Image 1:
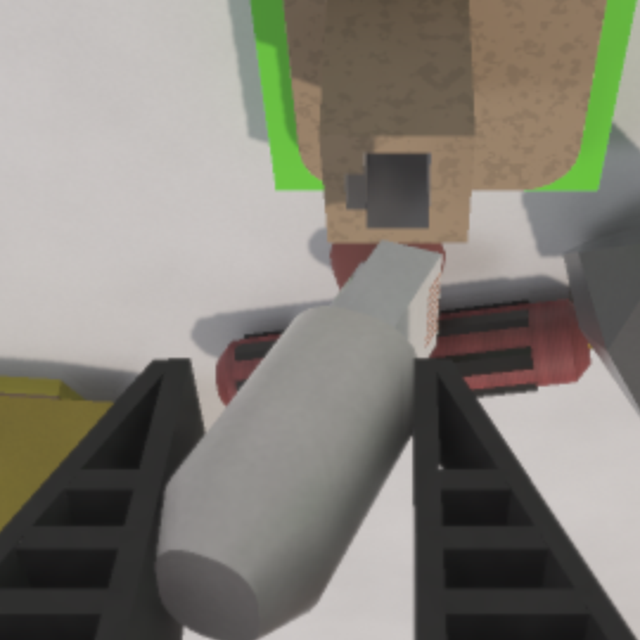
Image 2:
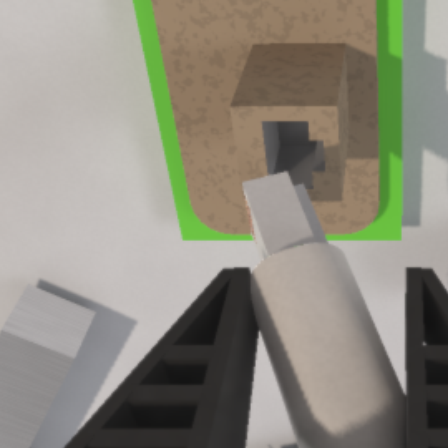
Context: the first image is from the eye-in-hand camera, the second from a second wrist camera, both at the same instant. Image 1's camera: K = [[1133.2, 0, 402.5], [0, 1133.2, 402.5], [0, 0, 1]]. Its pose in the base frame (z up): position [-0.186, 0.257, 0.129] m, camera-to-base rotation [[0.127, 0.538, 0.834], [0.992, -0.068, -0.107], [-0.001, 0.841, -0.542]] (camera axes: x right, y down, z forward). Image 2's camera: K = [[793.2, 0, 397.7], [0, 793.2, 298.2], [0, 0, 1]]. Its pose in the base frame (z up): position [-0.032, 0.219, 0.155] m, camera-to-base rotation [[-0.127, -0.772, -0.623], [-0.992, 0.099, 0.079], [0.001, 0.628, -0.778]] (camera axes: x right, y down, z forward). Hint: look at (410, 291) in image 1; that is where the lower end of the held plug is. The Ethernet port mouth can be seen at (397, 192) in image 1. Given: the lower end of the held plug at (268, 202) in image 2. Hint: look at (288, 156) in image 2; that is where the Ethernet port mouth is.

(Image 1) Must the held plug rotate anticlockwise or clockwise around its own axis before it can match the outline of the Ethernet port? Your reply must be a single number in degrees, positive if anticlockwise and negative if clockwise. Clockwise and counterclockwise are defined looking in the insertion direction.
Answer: -1
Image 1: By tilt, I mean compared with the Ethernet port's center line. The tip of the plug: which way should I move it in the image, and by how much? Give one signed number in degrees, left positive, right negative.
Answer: 21°
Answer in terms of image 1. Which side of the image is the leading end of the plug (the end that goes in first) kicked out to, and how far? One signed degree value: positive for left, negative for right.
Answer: -21°
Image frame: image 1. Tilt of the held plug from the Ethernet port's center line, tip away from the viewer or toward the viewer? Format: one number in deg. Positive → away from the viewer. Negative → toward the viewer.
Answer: 17
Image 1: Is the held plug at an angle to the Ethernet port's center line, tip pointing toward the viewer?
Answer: no
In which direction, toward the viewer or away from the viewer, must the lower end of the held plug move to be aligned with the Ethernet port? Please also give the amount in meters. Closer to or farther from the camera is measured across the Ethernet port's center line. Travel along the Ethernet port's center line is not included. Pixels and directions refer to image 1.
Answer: 0.0000 m
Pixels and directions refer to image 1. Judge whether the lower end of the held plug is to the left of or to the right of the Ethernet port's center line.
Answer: right
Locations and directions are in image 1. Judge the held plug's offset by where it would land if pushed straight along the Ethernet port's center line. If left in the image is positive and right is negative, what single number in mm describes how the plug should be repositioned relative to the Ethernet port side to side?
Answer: +1.4 mm
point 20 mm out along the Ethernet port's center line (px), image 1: (396, 335)
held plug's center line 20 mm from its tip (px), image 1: (335, 405)
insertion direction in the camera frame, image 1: [0.00, -0.84, 0.54]
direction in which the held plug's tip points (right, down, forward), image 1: [0.36, -0.60, 0.72]
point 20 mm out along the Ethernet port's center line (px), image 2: (273, 224)
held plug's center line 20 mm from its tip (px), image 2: (308, 308)
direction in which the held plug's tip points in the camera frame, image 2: [-0.36, -0.78, 0.52]
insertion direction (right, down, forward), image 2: [0.00, -0.63, 0.78]
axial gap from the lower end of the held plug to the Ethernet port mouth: 0.0142 m
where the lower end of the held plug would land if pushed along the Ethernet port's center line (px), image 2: (279, 155)
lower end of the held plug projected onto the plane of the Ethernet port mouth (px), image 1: (410, 192)
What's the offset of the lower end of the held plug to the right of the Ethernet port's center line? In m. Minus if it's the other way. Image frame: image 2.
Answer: -0.0014
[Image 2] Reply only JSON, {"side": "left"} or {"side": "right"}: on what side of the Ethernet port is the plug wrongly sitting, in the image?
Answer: {"side": "left"}
